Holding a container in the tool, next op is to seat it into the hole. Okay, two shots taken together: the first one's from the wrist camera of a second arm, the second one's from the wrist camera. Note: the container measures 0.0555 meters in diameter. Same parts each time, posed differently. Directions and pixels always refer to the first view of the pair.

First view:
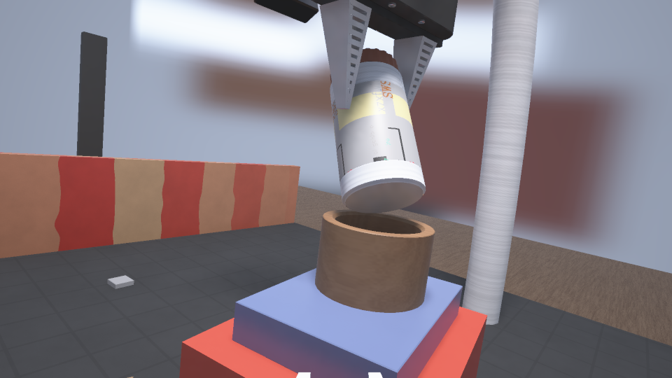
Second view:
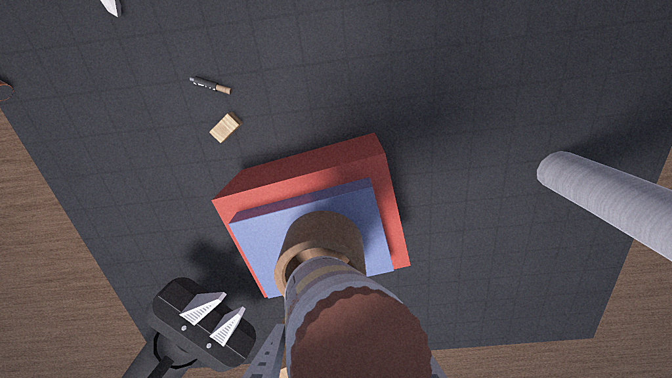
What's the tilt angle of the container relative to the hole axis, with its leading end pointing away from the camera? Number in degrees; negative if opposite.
-30
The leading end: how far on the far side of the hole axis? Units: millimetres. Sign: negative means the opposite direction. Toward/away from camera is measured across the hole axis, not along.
+2
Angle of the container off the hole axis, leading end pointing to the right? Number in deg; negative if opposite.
+16
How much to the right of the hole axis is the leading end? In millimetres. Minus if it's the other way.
+2
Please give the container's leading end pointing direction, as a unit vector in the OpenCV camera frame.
[0.09, 0.91, -0.41]

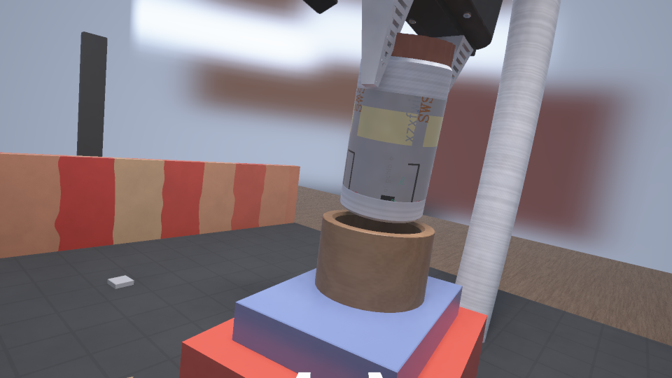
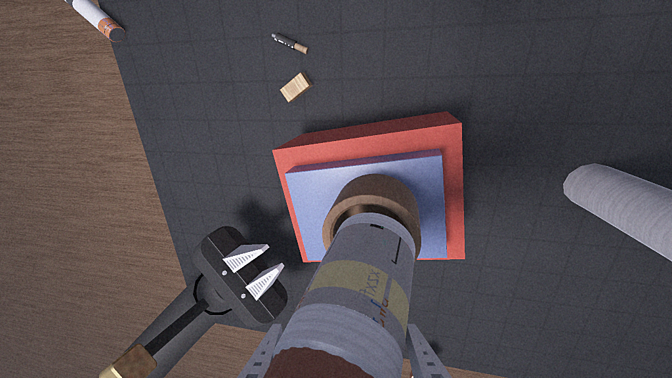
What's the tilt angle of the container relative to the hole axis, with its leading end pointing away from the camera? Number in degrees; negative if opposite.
+8
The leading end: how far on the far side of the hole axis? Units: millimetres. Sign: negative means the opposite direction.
+5
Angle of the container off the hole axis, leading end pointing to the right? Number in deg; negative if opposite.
-2
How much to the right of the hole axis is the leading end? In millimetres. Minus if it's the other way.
0
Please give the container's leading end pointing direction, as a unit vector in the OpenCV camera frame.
[-0.14, 0.96, 0.26]
